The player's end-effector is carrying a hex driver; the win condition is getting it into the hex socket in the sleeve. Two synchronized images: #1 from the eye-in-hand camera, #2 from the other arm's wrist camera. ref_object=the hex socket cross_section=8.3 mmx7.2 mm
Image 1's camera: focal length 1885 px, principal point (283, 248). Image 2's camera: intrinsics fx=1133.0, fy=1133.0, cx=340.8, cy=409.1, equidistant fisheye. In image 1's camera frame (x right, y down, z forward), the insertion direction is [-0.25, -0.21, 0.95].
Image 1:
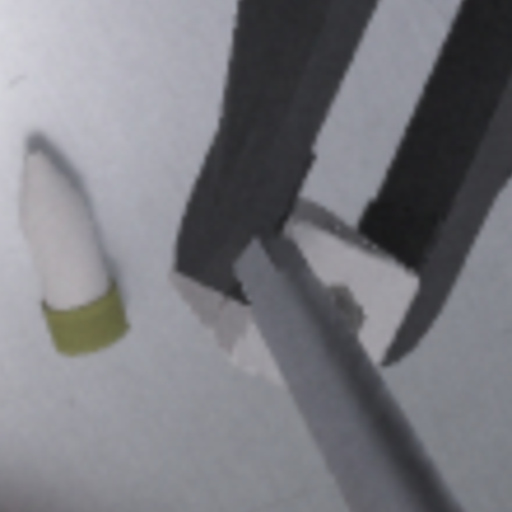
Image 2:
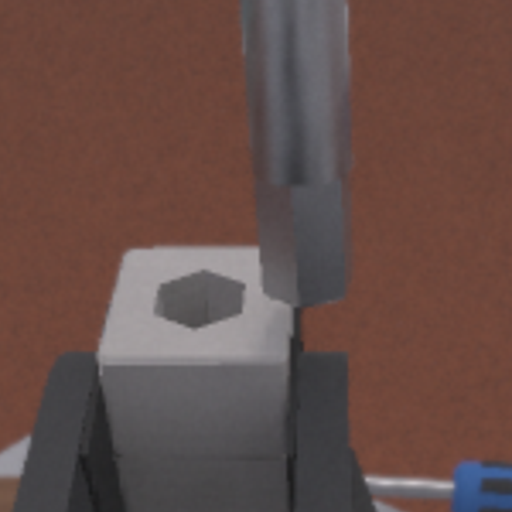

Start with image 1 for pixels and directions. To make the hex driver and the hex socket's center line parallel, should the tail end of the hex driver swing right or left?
Right
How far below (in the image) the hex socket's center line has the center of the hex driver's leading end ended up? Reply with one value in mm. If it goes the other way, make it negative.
-6.5
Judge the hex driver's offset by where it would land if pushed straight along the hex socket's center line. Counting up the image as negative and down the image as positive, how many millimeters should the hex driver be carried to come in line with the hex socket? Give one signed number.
+6.5 mm
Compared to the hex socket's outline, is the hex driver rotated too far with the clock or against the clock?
with
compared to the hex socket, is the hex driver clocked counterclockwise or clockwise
clockwise
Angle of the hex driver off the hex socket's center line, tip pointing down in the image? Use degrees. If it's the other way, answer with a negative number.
-8
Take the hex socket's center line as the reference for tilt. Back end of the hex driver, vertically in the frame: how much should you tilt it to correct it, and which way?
8°, up
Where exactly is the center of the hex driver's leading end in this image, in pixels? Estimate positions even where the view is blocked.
(268, 266)
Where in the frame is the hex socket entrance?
(327, 320)
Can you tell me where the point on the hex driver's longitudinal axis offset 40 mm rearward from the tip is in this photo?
(374, 454)
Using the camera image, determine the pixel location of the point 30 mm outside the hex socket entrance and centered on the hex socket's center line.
(422, 410)
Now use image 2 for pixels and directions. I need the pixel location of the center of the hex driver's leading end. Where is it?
(308, 289)
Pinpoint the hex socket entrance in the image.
(199, 298)
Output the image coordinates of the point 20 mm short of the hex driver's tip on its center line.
(295, 35)
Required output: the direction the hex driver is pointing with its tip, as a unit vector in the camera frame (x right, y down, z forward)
[0.04, 0.84, 0.55]
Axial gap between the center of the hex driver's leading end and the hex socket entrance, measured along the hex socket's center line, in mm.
2.8 mm
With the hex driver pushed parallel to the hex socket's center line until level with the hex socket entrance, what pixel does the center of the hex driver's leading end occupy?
(309, 318)
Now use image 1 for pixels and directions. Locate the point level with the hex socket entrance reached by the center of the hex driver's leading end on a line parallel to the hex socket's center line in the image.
(262, 260)
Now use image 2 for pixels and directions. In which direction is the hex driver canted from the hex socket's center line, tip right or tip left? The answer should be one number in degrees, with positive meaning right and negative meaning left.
1
